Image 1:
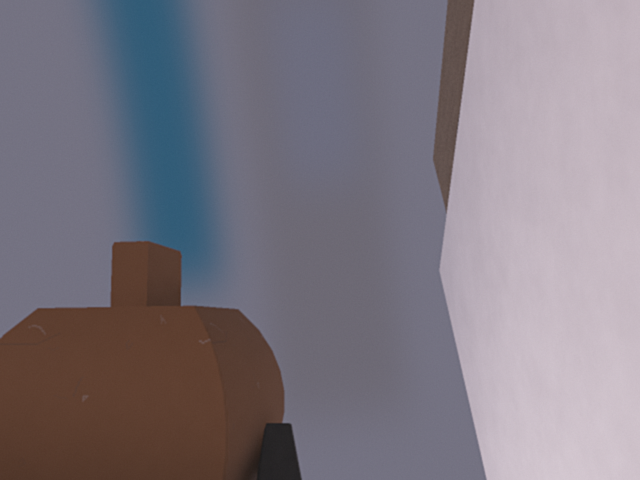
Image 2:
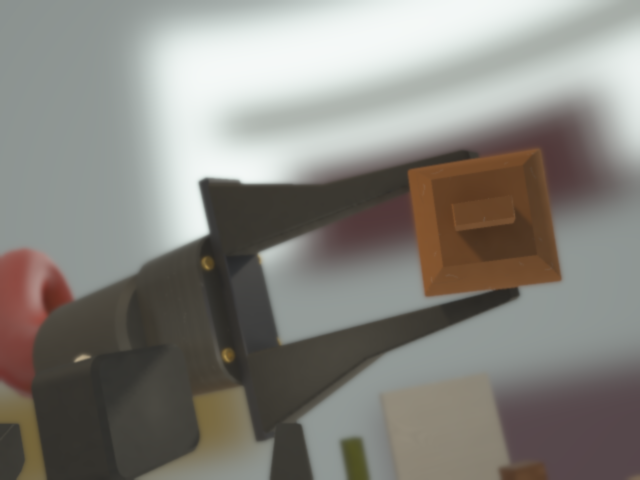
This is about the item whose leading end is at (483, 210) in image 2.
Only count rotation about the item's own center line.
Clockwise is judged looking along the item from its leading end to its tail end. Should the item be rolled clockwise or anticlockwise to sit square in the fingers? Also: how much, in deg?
anticlockwise, 8 degrees
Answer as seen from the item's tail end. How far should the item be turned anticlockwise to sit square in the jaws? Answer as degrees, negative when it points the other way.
-8
